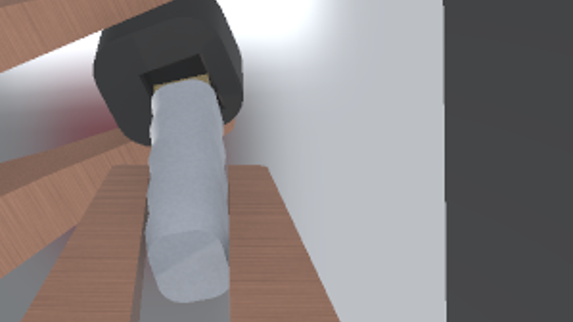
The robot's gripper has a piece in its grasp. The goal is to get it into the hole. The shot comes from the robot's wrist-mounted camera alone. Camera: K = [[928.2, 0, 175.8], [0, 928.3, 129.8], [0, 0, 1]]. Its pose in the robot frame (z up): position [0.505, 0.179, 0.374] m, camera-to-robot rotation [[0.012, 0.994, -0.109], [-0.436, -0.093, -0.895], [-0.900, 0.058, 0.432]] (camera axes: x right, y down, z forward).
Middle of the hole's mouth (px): (182, 91)
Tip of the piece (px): (187, 101)
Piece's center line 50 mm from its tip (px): (189, 260)
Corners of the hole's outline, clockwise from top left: (142, 76), (199, 56), (222, 106), (167, 125)
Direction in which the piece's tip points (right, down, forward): [0.00, -0.55, 0.84]
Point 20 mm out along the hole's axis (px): (178, 142)
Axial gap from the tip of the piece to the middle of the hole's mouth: 1.8 mm
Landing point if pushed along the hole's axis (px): (187, 96)
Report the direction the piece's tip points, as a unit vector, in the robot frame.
[-0.63, -0.70, 0.33]
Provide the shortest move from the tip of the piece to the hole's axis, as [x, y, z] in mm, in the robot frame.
[-1.0, 1.1, 0.6]
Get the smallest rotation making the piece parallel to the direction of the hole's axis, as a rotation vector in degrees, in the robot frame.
[2, -1, 2]
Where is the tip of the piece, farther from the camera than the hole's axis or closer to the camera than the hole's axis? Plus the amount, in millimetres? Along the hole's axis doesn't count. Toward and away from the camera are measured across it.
Farther, 1.2 mm
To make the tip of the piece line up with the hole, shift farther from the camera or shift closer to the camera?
Closer
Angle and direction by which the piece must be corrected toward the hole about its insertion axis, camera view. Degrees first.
9° counterclockwise
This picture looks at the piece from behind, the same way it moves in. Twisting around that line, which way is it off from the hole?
Clockwise.
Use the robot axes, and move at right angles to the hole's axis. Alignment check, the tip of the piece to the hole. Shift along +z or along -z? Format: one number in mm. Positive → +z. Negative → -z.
0.6
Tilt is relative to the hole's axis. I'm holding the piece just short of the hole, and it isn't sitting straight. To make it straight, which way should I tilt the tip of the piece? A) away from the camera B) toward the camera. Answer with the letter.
A
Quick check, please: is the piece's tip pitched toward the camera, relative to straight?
Yes
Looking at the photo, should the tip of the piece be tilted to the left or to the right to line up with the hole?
To the right.
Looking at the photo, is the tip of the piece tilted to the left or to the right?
To the left.
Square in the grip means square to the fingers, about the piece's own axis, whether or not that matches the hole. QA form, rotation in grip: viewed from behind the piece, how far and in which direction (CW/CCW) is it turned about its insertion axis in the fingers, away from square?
13° CCW
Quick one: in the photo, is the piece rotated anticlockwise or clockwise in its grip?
It's rotated anticlockwise in its grip.
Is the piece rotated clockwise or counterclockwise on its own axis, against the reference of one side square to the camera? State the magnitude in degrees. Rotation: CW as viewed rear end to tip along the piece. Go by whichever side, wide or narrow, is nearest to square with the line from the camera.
Counterclockwise, 13°
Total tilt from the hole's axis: 3°
